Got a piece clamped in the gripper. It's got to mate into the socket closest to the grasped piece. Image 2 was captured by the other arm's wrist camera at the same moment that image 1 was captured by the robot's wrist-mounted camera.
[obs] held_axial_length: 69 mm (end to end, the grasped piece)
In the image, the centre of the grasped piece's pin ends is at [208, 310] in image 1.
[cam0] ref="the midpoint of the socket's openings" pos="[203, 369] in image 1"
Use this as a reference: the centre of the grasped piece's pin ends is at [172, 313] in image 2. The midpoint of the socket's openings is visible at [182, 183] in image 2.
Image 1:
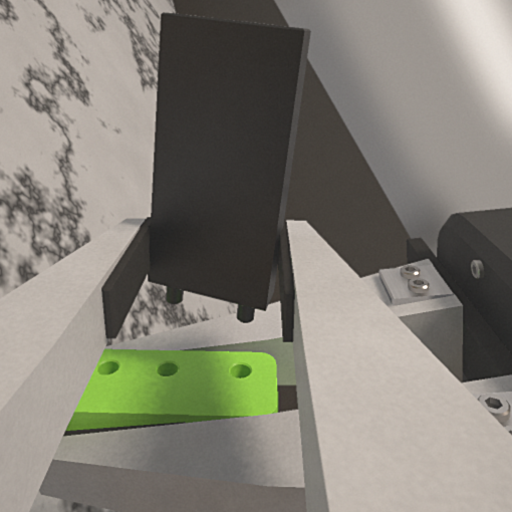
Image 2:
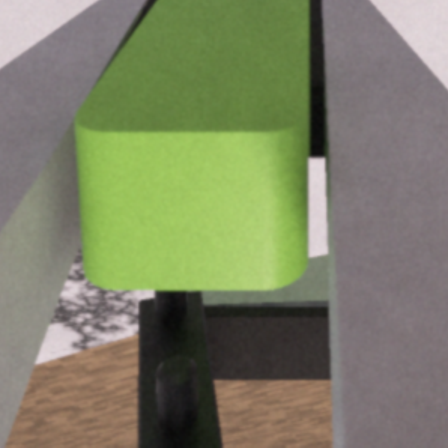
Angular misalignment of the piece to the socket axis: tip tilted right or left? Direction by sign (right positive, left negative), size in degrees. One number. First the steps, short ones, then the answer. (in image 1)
Tip at [208, 310]
50 mm back along its center line: [227, 113]
If it were straight, that would be at [204, 110]
The difference has a component of 23.0 px right
At about 4.57 px/mm, that's 23.0 / 4.57 = 5.0 mm
Its tail end leans asin(5.0 / 50) = 6° that way, so its tip points left
Answer: -6
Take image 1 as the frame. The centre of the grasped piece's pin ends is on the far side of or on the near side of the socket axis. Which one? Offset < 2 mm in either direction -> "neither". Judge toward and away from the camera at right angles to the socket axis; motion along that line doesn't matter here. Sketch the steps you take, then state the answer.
Image 1: tip at [208, 310], socket at [203, 369]
Image 2: tip at [172, 313], socket at [182, 183]
Let g be the gap along the axis, d the offset away from image 1's camera, and s the offset to the right in image 1
s ≈ 1.6 mm
In image 1 it looks 13.5 mm out along the axis: 0.78 g + 0.62 d = 13.5
In image 2 it looks -1.7 mm across the axis (right is positive): -0.95 d - 0.32 s = -1.7
Solving: g = 16.3 mm, d = 1.3 mm
Answer: neither
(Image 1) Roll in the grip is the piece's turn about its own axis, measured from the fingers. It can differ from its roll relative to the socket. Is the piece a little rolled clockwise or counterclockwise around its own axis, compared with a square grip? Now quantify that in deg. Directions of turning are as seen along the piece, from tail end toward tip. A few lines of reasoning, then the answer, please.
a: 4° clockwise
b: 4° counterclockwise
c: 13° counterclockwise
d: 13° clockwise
Across its tip, its midline runs from [166, 299] to [253, 321]
Square in the fingers, that would run from [163, 305] to [254, 315]
So it's rolled about 13° clockwise
Answer: d
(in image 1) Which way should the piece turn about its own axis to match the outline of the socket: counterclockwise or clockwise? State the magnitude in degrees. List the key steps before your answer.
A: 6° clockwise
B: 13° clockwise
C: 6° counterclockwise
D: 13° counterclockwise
Across its tip, its midline runs from [166, 299] to [253, 321]
Matched to the socket, that would run from [163, 305] to [254, 315]
So it's rolled about 13° clockwise
Answer: D
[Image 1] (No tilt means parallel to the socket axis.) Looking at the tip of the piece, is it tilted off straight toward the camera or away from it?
Away
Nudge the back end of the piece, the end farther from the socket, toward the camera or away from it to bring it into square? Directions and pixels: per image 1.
Away from it
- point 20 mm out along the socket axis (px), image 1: [202, 300]
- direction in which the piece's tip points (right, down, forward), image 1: [-0.11, 0.95, 0.30]
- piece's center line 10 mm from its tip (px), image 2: [176, 391]
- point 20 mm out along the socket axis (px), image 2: [187, 331]
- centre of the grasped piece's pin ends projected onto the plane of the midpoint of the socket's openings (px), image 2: [168, 190]
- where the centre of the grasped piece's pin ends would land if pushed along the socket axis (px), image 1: [210, 365]
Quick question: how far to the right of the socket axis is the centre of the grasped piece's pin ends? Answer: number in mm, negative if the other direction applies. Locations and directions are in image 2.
-1.7
